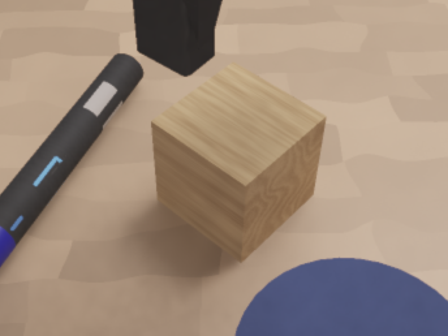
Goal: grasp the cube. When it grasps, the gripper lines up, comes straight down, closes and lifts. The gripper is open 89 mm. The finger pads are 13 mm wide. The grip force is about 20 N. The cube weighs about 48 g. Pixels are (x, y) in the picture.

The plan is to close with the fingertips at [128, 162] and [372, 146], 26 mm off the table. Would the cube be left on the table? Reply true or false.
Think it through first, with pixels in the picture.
Way in: clear.
The fingers overlap it by 17 mm from their tips.
Width at the pads: 60 mm
Once gripped, the pads press on it head-on.
Weight: about 48 g
Center of mass: [237, 160], 2 mm horizontally from the middle of where it's gripped
The pads can hold that.
Answer: false
